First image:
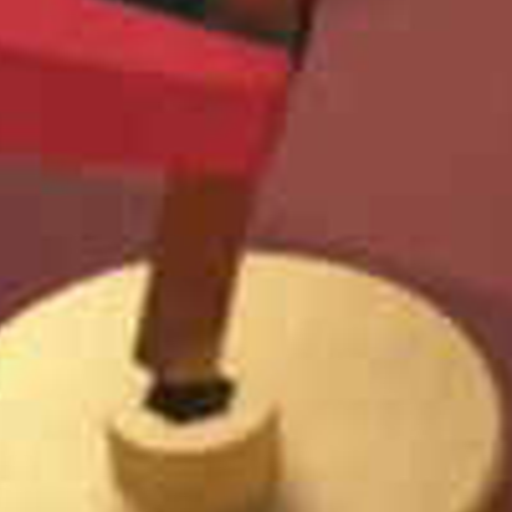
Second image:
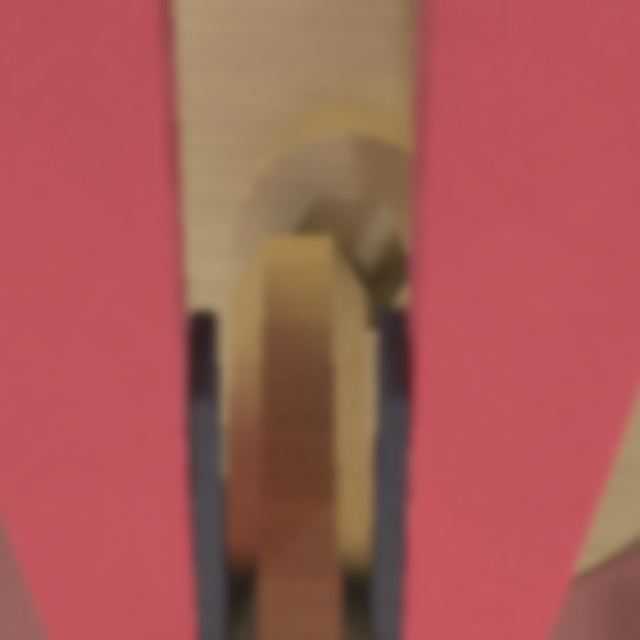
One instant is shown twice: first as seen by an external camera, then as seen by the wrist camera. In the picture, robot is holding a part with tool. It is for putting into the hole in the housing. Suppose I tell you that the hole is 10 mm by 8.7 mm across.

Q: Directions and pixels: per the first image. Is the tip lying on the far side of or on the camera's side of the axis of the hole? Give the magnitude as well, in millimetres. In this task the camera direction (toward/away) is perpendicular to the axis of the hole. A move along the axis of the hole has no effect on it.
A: Camera's side, 2.9 mm
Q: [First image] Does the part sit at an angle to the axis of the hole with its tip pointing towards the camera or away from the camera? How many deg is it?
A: Towards, 1 deg
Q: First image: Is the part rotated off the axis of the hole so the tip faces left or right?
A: Left
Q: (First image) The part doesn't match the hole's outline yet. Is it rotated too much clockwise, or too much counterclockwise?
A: It's rotated too much counterclockwise.
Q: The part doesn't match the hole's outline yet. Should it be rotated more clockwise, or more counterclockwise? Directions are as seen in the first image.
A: It should be rotated more clockwise.
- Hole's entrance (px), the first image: x=189, y=395
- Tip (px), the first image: x=176, y=360
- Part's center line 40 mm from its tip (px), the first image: x=247, y=21
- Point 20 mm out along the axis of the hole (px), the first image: x=173, y=235
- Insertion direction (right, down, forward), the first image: [-0.04, 0.77, 0.64]
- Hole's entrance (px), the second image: x=346, y=265
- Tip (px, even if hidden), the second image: x=297, y=290
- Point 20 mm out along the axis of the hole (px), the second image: x=327, y=354
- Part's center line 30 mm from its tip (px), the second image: x=299, y=550
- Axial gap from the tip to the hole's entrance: 6.9 mm
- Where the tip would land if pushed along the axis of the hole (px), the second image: x=305, y=261
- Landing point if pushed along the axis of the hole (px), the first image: x=181, y=414
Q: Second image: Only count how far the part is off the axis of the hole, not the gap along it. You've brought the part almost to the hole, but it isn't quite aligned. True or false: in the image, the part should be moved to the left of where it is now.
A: False
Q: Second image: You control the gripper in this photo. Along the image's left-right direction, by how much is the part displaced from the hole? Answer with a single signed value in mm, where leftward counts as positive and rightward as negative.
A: +3.0 mm
